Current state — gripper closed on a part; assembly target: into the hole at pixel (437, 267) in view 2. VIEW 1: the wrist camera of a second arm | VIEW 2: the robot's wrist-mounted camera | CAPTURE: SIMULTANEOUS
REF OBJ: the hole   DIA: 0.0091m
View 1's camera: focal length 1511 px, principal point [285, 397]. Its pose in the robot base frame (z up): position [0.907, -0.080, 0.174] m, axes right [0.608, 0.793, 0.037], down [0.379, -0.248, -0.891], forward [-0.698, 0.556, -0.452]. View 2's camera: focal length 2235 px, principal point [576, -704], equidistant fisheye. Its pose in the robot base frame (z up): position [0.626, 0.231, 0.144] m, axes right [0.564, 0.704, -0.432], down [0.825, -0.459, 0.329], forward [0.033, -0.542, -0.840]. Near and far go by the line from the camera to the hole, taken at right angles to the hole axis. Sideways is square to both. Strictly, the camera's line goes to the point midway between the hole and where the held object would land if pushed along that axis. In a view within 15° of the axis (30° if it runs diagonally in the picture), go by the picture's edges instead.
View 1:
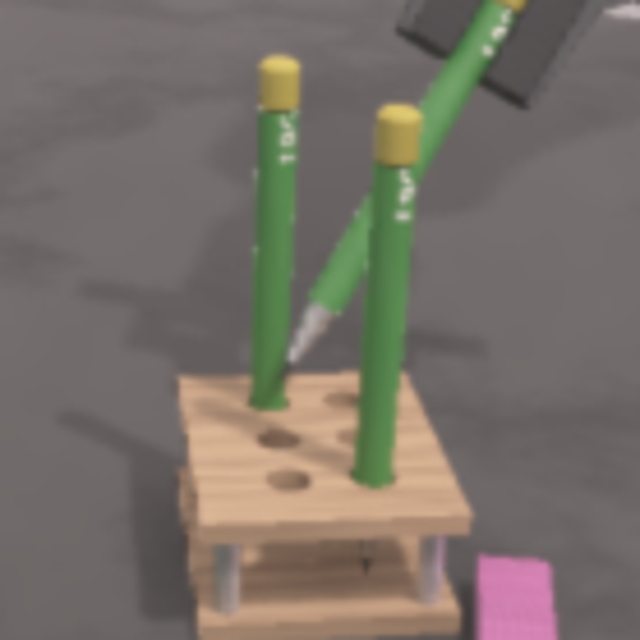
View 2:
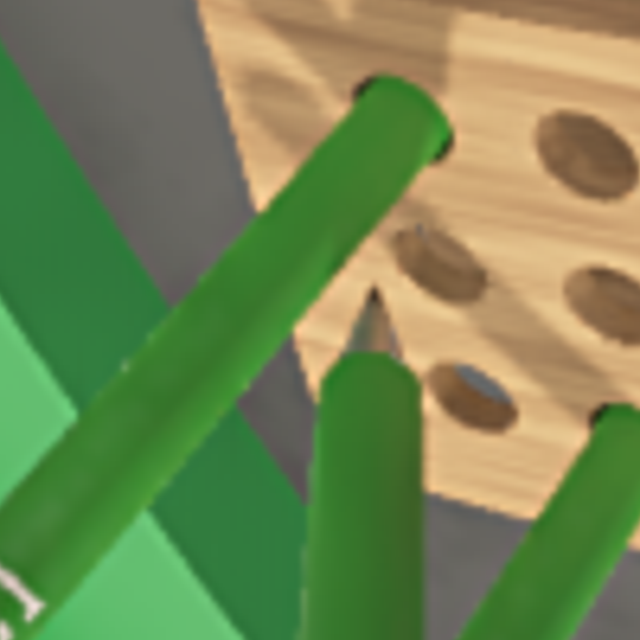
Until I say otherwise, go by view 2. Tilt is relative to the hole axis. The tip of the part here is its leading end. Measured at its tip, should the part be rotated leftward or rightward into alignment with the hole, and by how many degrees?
Rightward, 16°
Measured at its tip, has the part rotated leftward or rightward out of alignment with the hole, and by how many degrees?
Leftward, 16°
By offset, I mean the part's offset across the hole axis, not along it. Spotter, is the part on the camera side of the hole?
Yes
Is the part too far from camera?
No
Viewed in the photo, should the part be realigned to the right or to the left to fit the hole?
Right
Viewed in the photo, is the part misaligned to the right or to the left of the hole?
Left
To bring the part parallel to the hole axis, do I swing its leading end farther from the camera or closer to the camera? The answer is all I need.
closer
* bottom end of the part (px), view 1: [281, 379]
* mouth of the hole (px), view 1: [277, 438]
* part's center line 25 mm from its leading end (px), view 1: [342, 274]
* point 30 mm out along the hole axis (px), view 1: [283, 304]
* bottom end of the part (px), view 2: [374, 289]
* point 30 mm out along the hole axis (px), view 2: [251, 507]
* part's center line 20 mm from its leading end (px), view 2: [370, 412]
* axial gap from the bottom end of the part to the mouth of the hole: 10.2 mm
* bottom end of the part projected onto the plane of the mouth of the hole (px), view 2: [435, 212]
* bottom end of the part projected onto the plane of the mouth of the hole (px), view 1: [279, 423]
